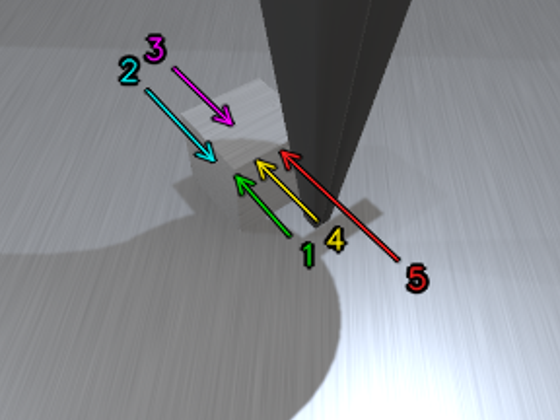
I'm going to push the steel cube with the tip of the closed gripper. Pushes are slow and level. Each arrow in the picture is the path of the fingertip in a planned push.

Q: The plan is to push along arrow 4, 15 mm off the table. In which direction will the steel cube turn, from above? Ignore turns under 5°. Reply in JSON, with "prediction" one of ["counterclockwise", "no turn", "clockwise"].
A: {"prediction": "no turn"}
